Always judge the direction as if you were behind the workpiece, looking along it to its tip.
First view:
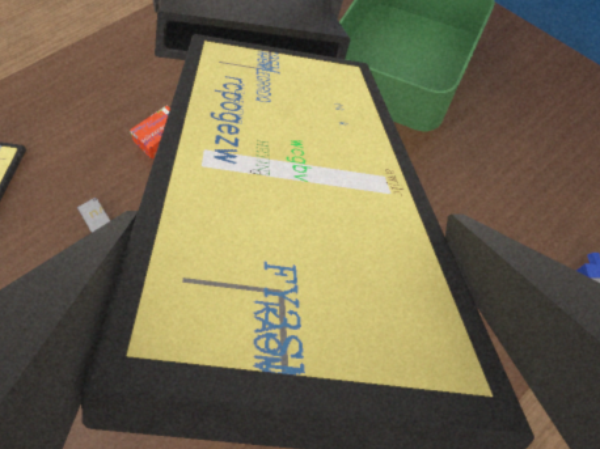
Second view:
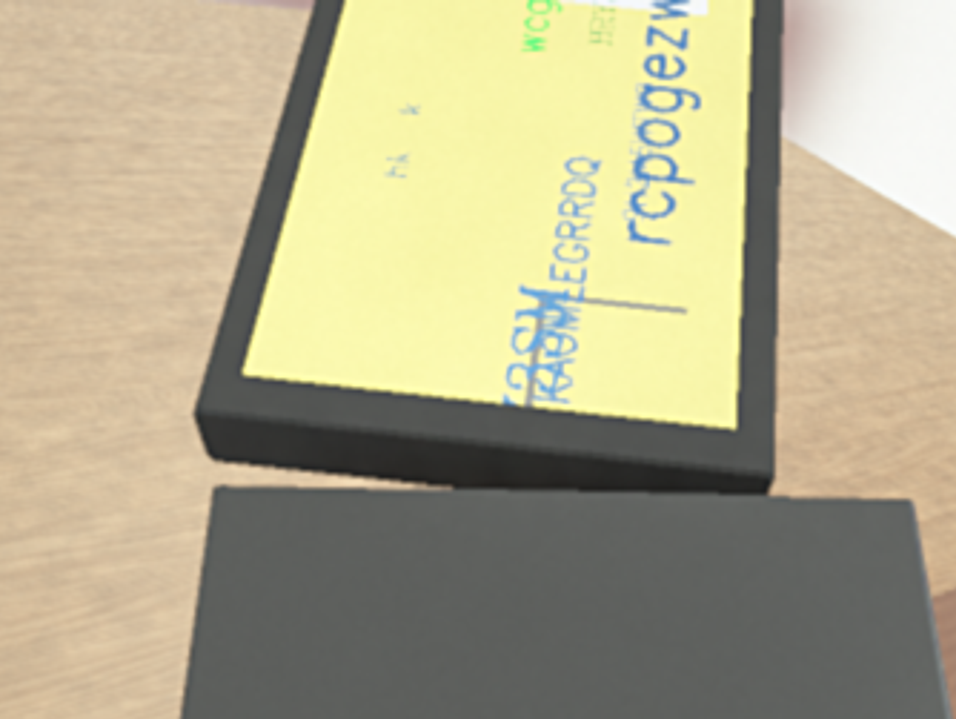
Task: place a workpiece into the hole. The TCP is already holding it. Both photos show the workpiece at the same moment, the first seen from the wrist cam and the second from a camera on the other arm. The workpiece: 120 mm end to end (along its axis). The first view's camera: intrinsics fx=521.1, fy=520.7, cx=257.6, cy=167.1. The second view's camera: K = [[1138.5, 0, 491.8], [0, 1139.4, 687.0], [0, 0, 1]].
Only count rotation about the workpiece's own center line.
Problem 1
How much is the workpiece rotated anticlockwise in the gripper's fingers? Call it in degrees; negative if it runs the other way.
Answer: -9.3
